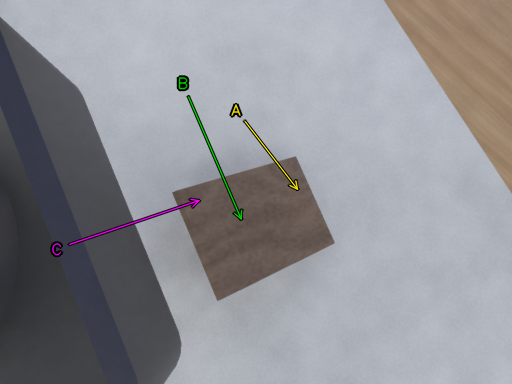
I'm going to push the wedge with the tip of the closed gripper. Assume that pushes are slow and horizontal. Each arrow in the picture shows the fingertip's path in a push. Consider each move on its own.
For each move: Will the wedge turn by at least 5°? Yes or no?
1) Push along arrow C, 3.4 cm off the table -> Yes
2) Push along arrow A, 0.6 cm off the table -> Yes
